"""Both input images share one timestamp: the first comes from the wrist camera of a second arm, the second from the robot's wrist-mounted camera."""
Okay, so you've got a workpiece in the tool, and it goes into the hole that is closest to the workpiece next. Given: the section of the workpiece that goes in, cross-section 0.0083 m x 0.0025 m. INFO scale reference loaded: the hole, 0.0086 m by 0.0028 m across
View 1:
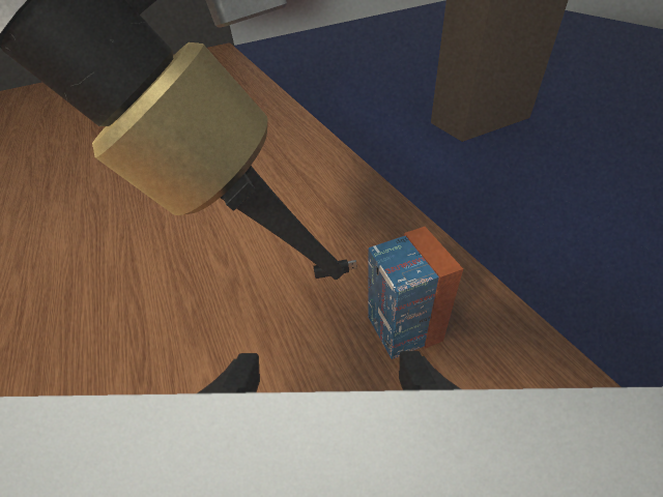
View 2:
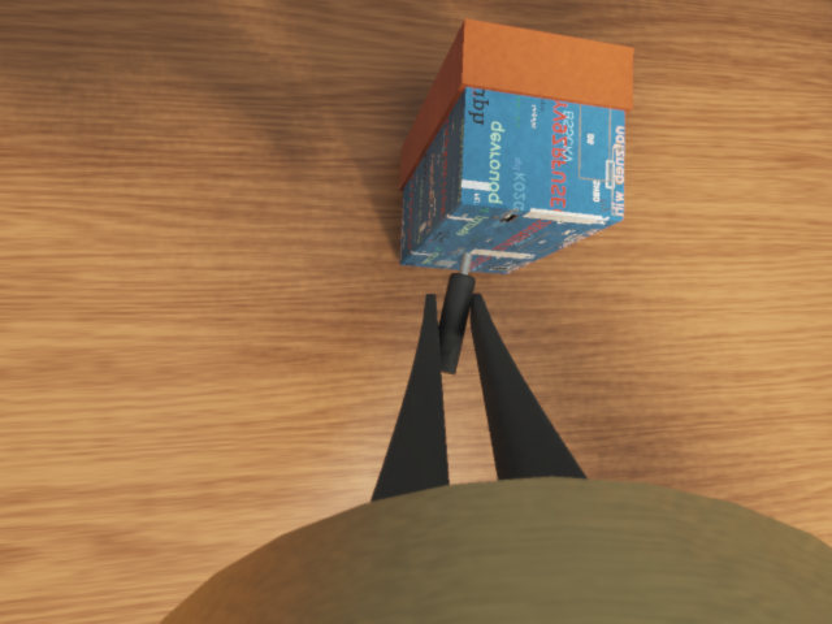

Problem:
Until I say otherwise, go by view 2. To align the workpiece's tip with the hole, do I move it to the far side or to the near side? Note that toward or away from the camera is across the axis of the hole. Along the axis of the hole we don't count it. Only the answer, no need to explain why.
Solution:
Far side
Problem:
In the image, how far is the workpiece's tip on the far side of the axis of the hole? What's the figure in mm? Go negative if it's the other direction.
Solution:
-5.0
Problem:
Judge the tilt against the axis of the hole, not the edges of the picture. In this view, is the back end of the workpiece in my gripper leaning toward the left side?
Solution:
Yes
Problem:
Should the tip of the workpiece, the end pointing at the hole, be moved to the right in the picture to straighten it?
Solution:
No
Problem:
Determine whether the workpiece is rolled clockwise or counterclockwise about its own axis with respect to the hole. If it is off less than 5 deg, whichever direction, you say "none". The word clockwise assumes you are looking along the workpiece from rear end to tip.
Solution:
Counterclockwise
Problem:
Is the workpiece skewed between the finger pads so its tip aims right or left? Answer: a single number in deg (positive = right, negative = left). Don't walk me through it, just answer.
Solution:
13
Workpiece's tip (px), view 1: (356, 264)
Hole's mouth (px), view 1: (377, 270)
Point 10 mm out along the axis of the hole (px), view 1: (366, 274)
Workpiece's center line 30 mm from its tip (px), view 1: (320, 271)
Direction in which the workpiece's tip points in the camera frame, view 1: [0.98, -0.19, 0.09]
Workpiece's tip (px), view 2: (467, 255)
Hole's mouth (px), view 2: (508, 218)
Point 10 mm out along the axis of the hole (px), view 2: (507, 250)
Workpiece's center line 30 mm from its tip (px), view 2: (445, 354)
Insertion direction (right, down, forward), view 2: [0.05, -0.99, 0.11]
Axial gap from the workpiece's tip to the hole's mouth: 12.8 mm
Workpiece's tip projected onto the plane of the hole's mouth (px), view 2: (469, 213)
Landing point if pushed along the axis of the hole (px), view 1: (370, 259)
